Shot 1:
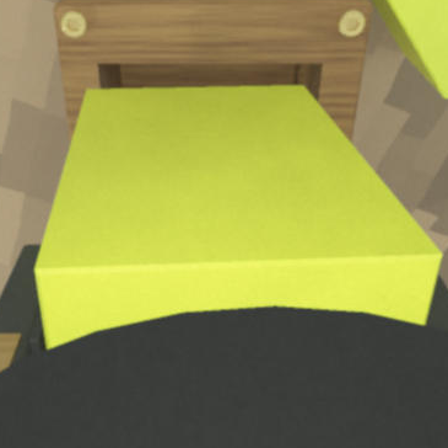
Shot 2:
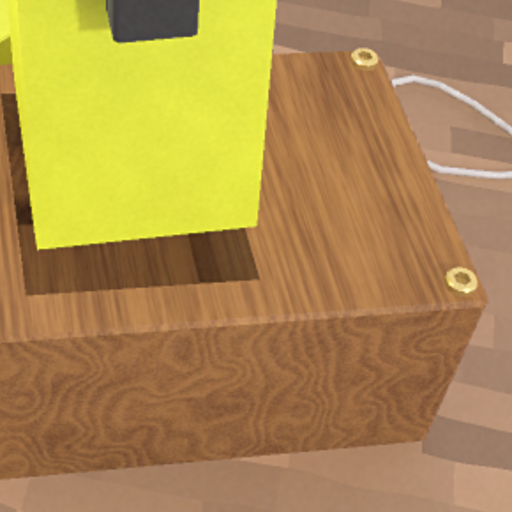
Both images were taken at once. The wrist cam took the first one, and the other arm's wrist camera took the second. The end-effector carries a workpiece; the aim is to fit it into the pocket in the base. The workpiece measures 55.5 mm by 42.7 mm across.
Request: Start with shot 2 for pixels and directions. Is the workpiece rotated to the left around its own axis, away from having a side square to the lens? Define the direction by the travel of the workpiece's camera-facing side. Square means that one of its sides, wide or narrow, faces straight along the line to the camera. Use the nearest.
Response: no
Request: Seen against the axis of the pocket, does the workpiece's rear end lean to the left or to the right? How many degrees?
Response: left, 5°
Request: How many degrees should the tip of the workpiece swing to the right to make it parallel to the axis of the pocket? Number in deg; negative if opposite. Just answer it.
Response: -5
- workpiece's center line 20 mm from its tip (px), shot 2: (126, 70)
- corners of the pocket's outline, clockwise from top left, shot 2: (0, 93), (203, 85), (260, 279), (25, 295)
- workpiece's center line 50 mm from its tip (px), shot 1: (214, 262)
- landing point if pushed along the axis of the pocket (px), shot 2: (122, 193)
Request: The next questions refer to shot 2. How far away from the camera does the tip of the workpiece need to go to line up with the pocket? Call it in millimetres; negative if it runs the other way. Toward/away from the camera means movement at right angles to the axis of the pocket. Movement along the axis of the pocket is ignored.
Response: 4
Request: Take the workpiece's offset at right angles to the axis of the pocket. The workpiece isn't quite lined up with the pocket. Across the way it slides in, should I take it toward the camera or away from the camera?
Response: away
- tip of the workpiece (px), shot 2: (126, 149)
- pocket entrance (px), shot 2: (122, 181)
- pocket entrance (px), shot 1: (208, 144)
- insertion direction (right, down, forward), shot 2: [-0.07, 0.68, 0.73]
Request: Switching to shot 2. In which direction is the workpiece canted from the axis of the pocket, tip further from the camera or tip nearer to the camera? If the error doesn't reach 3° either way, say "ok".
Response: nearer
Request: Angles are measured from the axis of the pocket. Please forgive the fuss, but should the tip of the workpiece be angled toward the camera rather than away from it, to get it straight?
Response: No
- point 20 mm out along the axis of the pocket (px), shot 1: (209, 177)
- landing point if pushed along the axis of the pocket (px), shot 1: (195, 142)
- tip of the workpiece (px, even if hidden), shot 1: (195, 163)
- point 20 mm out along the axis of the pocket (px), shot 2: (129, 112)
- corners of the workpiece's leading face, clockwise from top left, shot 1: (89, 90), (300, 86), (287, 226), (101, 232)
